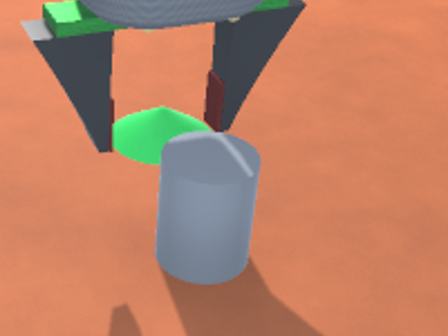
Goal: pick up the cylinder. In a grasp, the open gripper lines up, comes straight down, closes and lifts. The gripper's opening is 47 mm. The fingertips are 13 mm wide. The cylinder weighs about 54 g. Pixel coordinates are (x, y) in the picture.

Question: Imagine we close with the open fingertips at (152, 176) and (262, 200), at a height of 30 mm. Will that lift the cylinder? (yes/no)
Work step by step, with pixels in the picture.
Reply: Way in: clear.
The fingers overlap it by 19 mm from their tips.
Width at the pads: 39 mm
Once gripped, the pads press on it head-on.
Weight: about 54 g
Center of mass: (205, 206), 5 mm horizontally from the middle of where it's gripped
The pads can hold that.
Answer: yes
